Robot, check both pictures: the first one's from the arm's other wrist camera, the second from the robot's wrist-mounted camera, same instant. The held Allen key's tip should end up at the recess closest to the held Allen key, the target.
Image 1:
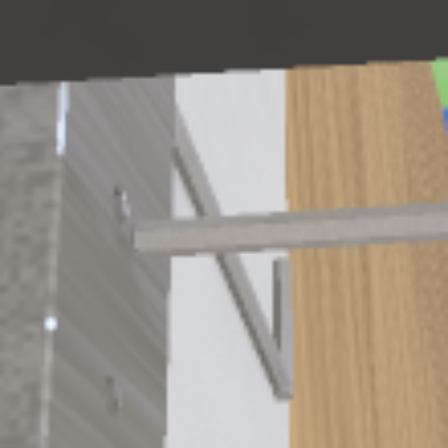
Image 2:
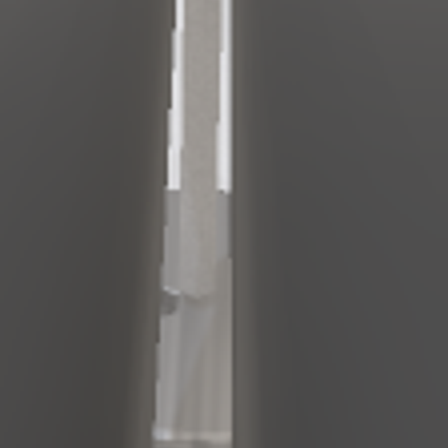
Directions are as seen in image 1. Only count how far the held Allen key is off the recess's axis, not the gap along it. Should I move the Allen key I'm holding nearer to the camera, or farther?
I should move it farther.
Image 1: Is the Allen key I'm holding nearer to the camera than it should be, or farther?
It's nearer than it should be.
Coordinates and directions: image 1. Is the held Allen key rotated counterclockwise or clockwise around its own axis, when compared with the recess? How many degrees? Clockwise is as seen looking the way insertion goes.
Hard to tell from this view: probably between 22° clockwise and 10° counterclockwise. A closer look or another angle would help.
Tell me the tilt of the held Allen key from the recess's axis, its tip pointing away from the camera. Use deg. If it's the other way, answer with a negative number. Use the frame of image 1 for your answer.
0
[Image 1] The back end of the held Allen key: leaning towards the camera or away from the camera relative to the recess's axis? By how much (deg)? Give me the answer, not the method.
0°
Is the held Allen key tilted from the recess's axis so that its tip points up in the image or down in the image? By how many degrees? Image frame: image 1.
1° up
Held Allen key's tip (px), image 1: [137, 240]
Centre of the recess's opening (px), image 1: [120, 206]
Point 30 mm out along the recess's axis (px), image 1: [430, 182]
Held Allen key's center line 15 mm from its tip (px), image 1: [293, 230]
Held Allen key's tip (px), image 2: [196, 285]
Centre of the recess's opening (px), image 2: [156, 301]
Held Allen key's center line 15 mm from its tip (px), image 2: [199, 143]
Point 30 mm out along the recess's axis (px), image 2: [153, 6]
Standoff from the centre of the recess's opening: 2 mm
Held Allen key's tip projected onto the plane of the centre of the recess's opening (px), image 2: [196, 300]
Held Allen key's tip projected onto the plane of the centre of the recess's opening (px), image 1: [120, 241]
